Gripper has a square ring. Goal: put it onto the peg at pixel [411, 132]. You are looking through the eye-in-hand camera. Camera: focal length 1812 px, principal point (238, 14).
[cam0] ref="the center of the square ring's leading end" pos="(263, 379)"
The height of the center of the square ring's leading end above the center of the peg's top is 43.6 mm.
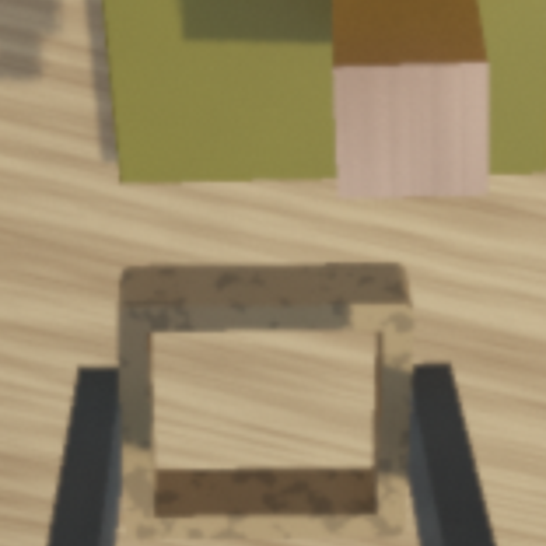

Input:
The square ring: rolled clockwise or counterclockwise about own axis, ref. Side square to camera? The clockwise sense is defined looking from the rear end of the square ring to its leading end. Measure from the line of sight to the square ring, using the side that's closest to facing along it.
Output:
clockwise
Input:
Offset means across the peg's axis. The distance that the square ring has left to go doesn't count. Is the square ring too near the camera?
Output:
No
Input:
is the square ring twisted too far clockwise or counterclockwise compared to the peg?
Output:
clockwise
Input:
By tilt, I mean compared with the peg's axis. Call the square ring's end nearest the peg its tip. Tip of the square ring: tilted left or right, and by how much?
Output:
Left by 3°
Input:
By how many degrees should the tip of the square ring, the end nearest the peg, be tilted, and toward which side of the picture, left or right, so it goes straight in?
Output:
3° to the right
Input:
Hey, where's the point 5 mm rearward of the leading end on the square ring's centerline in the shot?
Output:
(264, 409)
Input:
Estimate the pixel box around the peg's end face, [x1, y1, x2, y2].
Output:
[333, 63, 488, 198]
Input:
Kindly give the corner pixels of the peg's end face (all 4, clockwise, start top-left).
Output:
(333, 67), (488, 63), (487, 194), (338, 198)
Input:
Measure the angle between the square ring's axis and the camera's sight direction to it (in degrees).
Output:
37°
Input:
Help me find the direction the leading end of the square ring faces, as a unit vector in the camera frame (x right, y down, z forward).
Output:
[-0.01, -0.43, 0.90]
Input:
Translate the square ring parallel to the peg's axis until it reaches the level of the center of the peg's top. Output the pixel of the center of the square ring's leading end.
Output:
(274, 167)
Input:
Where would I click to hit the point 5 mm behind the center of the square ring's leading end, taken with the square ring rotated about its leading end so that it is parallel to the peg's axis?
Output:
(262, 409)
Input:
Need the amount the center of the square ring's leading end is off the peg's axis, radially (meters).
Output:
0.0181 m
